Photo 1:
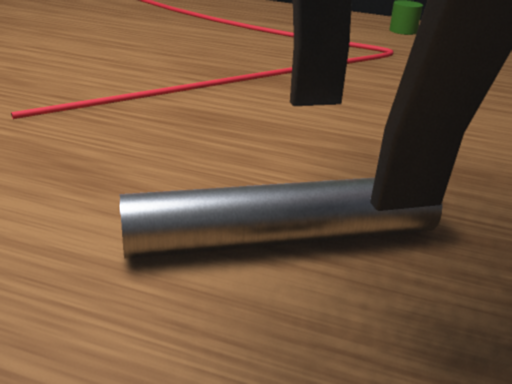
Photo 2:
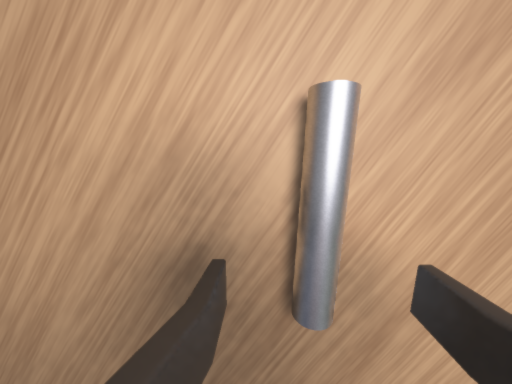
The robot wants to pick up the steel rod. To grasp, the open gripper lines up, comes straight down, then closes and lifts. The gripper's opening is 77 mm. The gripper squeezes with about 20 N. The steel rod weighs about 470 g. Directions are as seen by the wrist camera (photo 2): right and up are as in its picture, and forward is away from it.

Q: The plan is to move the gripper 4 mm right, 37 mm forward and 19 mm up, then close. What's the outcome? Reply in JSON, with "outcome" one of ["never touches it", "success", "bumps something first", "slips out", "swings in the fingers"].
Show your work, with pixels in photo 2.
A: Open fingertips: (242, 224) and (372, 227)
Their height above the table: 6 mm
Way in: clear.
The fingers overlap it by 19 mm from their tips.
Width at the pads: 24 mm
Once gripped, the pads press on it head-on.
Weight: about 470 g
Center of mass: (321, 213), 10 mm horizontally from the middle of where it's gripped
The pads can hold that.
Answer: {"outcome": "success"}

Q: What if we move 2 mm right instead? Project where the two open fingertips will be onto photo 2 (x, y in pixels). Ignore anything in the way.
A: (231, 283) and (418, 289)

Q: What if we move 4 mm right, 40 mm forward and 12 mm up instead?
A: (243, 234) and (370, 237)

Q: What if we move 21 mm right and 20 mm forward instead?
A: (272, 266) and (425, 270)

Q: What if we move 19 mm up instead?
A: (226, 237) and (413, 241)
